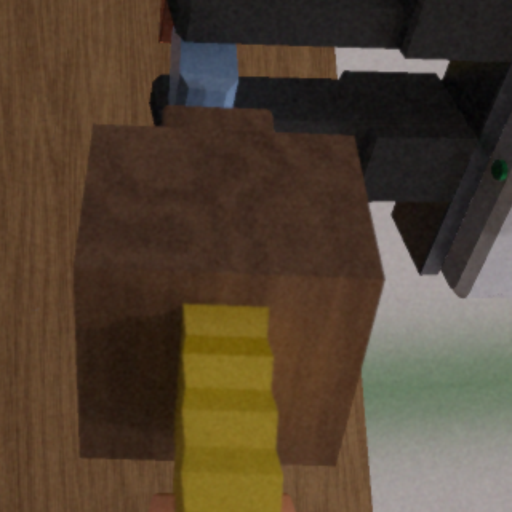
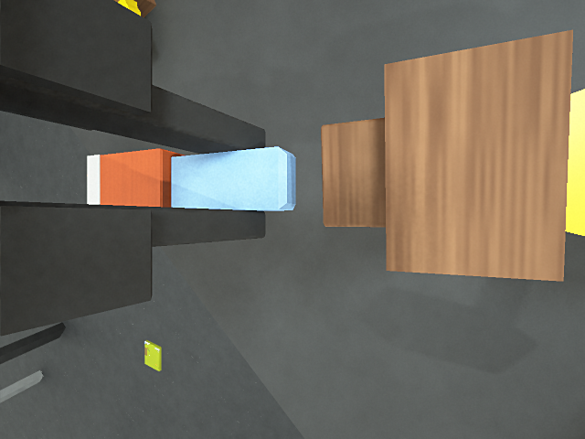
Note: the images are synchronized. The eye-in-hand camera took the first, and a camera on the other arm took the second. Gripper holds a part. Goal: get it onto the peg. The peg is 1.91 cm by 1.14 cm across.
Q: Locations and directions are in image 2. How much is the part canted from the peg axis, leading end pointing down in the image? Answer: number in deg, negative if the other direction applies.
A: 0
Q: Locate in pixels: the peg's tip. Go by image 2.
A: [291, 179]
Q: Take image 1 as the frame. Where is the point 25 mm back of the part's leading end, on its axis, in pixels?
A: [215, 261]
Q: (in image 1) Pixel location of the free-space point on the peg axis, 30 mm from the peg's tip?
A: [203, 225]
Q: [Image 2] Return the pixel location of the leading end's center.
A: [331, 177]
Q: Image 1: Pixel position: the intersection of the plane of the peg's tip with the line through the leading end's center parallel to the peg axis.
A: [211, 121]
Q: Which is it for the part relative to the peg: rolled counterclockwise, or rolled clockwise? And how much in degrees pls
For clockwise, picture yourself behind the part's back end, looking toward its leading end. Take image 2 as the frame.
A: 5° counterclockwise
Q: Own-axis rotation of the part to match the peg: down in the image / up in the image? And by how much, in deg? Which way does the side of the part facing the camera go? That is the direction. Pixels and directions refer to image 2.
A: 5° up
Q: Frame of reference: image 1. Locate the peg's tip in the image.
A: [201, 120]
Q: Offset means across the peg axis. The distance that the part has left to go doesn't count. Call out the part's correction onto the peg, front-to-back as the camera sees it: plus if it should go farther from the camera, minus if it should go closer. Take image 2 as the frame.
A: +2 mm
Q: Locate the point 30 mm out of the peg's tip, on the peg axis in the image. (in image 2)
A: [389, 174]
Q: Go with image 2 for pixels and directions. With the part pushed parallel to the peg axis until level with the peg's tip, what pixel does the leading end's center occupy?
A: [289, 179]
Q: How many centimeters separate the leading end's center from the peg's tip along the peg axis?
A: 1.4 cm
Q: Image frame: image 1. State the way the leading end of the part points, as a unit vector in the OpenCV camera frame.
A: [0.00, -0.62, 0.78]
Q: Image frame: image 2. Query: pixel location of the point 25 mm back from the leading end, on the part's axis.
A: [423, 172]
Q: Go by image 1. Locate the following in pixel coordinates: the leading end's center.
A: [212, 165]
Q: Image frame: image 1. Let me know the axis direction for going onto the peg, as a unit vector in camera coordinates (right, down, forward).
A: [0.00, -0.62, 0.78]
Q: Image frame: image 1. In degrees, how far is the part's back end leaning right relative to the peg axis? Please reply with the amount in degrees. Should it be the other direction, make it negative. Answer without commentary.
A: 0
